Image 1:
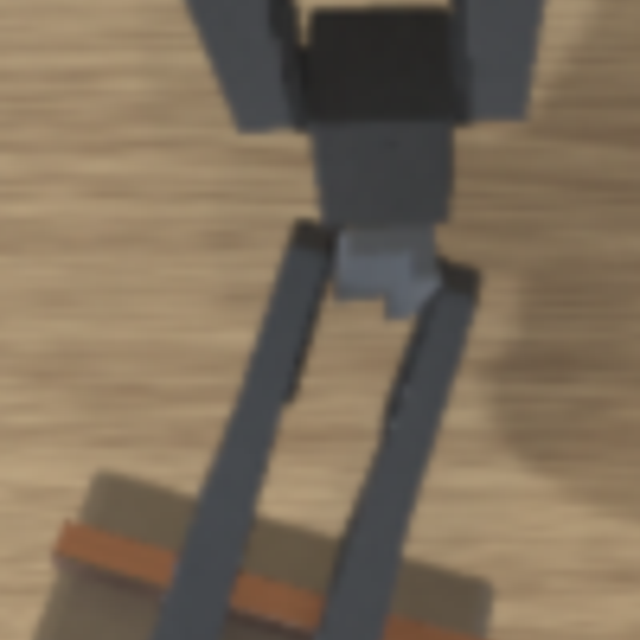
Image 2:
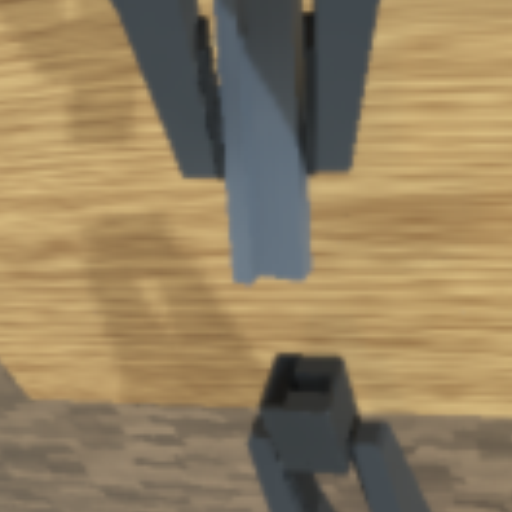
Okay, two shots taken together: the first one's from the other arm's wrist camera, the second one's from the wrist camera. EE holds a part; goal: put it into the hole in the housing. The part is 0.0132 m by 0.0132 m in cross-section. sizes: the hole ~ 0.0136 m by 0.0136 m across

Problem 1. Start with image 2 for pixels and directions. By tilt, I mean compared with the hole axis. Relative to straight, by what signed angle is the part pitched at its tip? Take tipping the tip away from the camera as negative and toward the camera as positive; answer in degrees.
+16.3°

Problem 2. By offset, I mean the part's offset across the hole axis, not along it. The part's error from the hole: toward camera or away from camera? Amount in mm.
Away from camera, 5 mm.

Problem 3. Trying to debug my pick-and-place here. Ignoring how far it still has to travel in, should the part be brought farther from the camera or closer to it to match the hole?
Closer

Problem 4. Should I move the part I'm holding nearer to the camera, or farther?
I should move it nearer.

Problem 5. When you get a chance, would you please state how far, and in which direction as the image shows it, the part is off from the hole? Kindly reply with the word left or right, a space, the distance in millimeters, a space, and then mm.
right 3 mm

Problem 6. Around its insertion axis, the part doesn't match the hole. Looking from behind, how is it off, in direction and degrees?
Clockwise by 6.1°

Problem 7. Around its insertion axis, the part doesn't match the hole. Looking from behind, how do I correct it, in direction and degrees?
Counter-clockwise by 6.1°

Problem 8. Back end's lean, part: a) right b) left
a

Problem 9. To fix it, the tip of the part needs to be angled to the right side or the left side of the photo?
It needs to be angled to the right side.
